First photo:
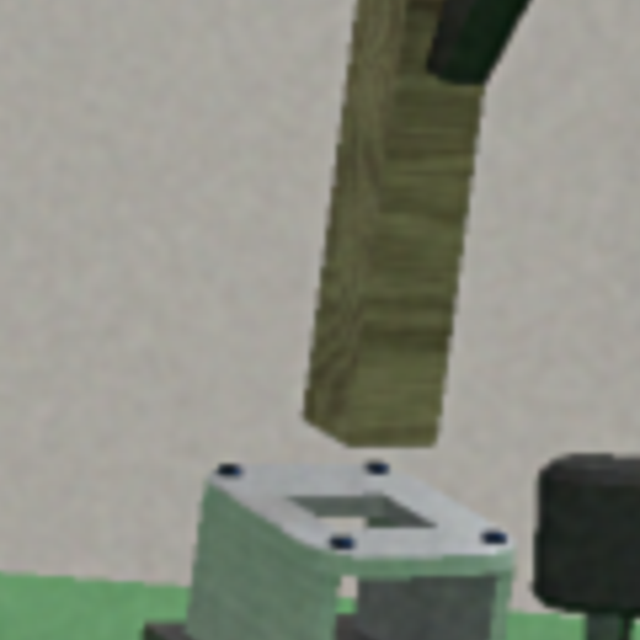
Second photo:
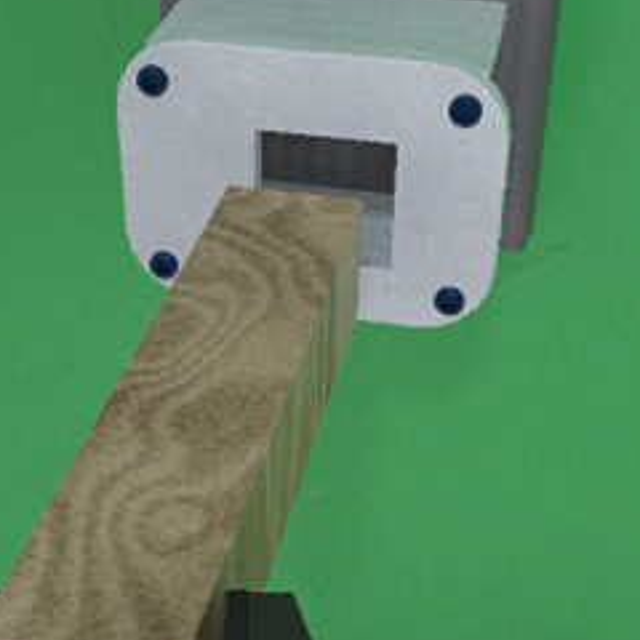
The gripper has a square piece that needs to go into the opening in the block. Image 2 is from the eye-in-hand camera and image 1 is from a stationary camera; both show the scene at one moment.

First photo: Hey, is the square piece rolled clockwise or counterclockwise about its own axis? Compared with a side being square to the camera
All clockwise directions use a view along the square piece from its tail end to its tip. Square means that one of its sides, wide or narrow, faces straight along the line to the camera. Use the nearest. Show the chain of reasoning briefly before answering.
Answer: Across its tip, its midline runs from [328, 436] to [407, 435]
Square to the camera, that would run from [323, 430] to [413, 441]
So it's rolled about 30° counterclockwise
So: counterclockwise
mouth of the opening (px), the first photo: [361, 511]
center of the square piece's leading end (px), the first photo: [368, 435]
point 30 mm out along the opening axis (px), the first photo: [385, 332]
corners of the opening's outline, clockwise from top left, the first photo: [284, 496], [384, 494], [439, 527], [337, 530]
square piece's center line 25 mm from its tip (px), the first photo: [388, 286]
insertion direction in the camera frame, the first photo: [-0.13, 0.99, 0.11]
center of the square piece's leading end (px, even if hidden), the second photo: [295, 247]
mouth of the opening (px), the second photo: [324, 200]
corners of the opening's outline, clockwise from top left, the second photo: [254, 128], [397, 143], [391, 269], [256, 252]
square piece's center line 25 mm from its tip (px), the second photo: [244, 363]
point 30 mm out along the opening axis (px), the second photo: [269, 326]
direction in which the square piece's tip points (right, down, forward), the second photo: [0.24, -0.55, 0.80]
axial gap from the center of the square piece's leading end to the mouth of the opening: 12.5 mm
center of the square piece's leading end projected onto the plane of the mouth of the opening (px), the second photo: [316, 199]
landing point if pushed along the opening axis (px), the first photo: [358, 510]
